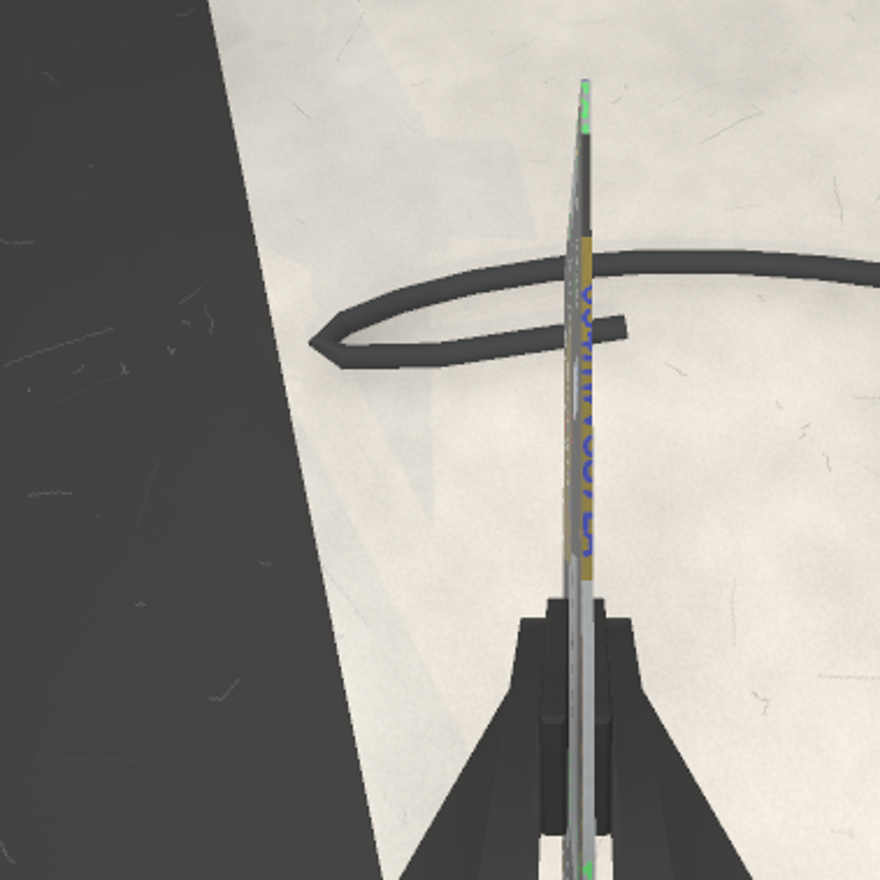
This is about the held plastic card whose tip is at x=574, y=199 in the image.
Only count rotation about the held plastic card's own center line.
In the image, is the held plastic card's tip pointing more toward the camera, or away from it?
away

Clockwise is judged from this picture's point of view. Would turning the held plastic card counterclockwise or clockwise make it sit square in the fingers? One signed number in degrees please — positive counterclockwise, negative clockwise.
2
